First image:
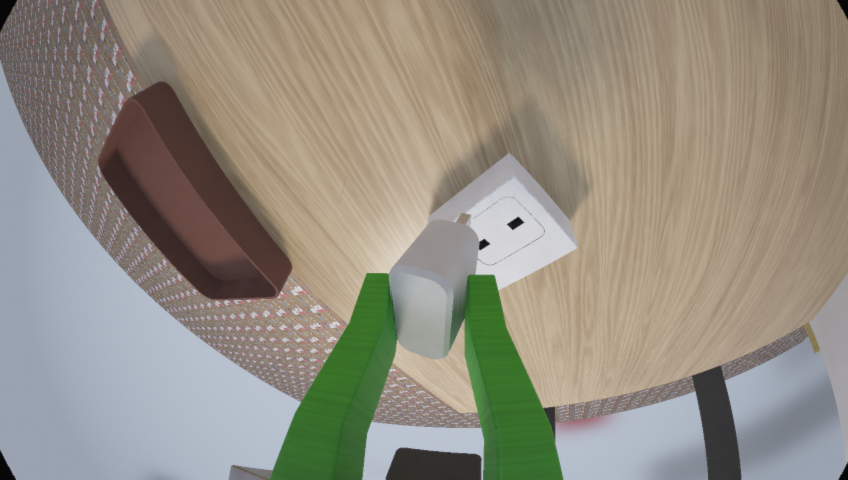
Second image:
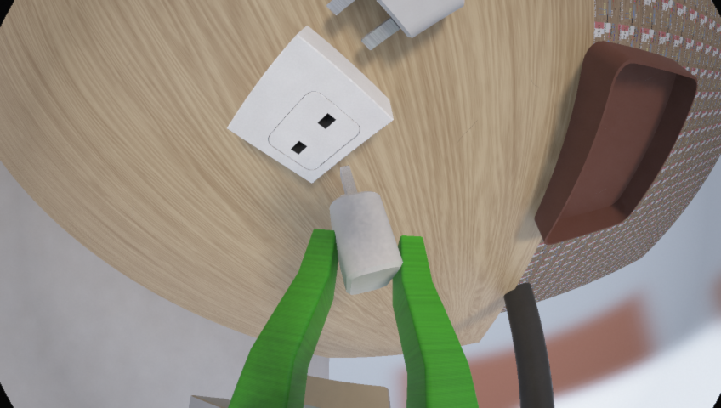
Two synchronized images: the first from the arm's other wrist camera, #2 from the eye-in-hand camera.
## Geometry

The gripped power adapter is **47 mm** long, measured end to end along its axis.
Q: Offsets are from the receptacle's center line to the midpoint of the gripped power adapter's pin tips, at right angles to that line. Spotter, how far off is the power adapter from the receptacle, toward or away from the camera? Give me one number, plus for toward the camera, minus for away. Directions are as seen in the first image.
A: +14.5 mm

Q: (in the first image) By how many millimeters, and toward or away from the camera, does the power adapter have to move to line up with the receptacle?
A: 14.5 mm away from the camera.

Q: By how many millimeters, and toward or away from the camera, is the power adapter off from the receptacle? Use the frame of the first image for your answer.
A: 14.5 mm toward the camera.

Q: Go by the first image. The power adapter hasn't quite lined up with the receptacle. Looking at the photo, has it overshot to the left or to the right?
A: It has overshot to the left.

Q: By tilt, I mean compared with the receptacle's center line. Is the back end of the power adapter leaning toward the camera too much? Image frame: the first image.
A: Yes

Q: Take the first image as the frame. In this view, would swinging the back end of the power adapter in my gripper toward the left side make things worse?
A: Yes

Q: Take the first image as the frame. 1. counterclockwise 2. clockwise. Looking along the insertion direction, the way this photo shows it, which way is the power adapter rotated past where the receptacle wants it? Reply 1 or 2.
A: 1

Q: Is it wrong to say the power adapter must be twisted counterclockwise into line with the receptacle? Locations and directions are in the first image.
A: Yes

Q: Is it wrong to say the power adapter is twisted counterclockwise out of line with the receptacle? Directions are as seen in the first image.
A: No
